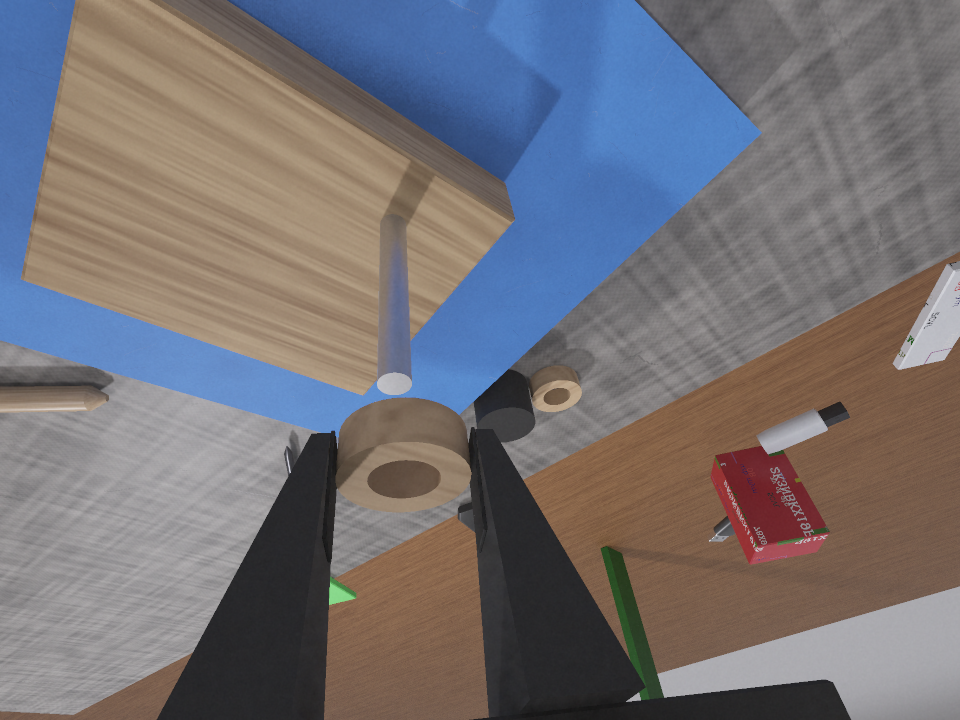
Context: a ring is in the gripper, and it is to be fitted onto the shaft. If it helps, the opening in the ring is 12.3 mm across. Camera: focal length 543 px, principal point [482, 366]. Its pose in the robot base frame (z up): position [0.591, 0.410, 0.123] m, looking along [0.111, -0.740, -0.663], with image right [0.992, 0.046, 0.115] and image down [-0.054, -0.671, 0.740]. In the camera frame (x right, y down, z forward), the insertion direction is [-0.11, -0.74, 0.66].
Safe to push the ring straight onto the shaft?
Yes. It's lined up and straight, so slide it straight on.
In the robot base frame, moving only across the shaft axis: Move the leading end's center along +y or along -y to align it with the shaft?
+y
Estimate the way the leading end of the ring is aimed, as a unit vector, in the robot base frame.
[0.01, 0.00, -1.00]
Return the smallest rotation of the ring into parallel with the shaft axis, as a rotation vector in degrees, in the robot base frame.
[0, 0, 0]
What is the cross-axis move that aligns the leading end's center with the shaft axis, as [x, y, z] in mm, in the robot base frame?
[-1.5, 1.3, 0.0]
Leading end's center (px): [404, 436]
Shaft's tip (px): [394, 384]
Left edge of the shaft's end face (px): [377, 384]
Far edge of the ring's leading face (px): [404, 469]
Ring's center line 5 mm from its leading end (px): [404, 459]
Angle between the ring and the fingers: 0°
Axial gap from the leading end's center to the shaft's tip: 11.2 mm
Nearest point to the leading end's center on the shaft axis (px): [395, 432]
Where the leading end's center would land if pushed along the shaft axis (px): [402, 388]
